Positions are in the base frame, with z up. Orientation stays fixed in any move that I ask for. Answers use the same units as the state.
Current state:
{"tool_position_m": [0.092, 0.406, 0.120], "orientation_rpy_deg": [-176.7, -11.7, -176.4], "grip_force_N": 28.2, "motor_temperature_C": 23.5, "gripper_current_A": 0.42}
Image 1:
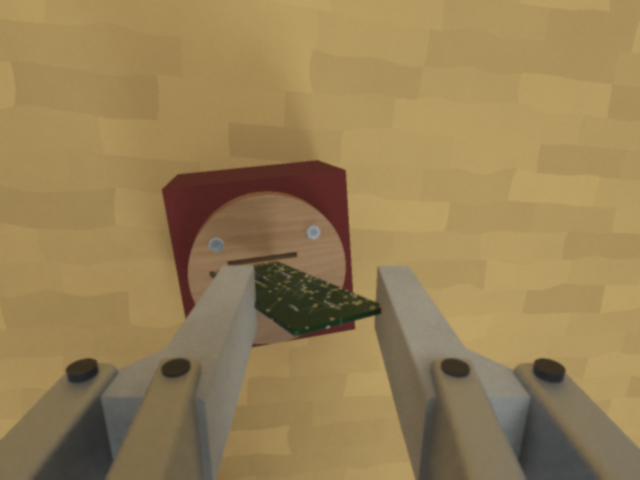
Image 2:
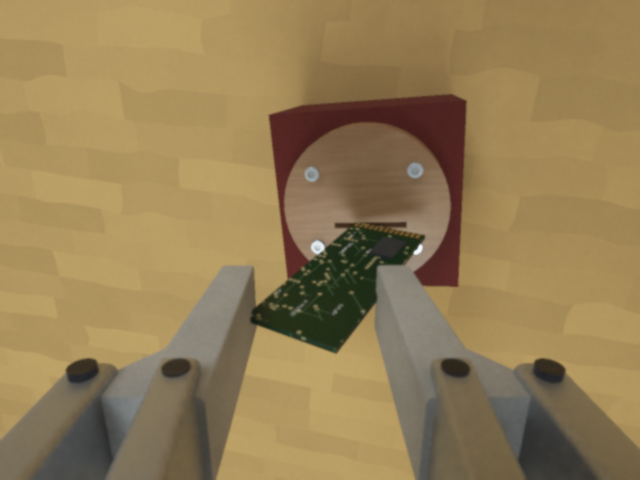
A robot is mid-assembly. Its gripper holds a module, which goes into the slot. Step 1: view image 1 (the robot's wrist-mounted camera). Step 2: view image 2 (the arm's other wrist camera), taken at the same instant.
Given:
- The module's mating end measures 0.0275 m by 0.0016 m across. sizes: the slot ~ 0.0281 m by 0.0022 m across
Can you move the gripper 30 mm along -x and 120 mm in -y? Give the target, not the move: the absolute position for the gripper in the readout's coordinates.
[0.062, 0.286, 0.120]
